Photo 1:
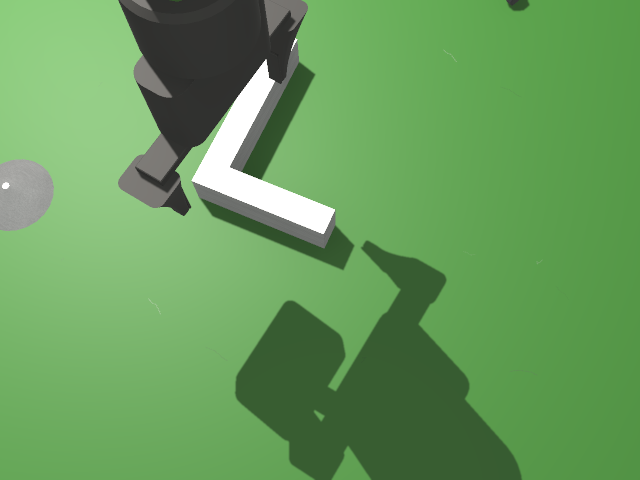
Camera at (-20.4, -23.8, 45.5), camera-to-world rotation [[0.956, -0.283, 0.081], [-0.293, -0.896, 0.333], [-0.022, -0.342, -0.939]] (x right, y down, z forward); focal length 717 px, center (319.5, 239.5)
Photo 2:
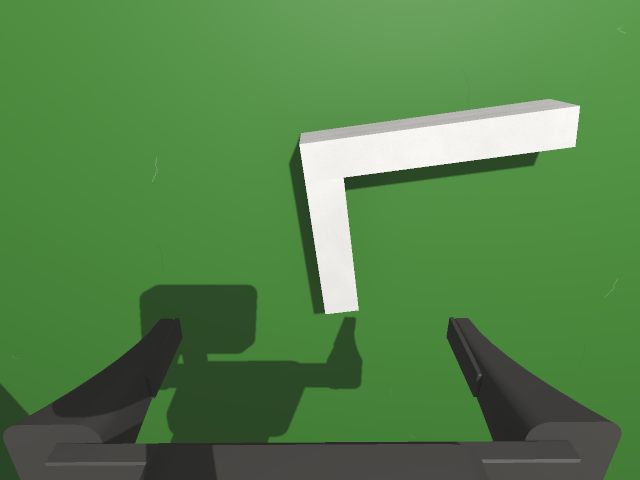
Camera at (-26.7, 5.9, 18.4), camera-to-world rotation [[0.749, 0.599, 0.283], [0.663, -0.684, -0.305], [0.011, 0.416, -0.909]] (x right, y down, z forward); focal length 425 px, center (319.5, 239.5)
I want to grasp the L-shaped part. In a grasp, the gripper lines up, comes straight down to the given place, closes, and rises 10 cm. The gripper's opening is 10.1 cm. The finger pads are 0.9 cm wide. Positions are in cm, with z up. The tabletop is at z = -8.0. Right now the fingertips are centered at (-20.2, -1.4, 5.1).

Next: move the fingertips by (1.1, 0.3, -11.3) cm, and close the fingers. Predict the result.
It's held firmly, and lifts cleanly.
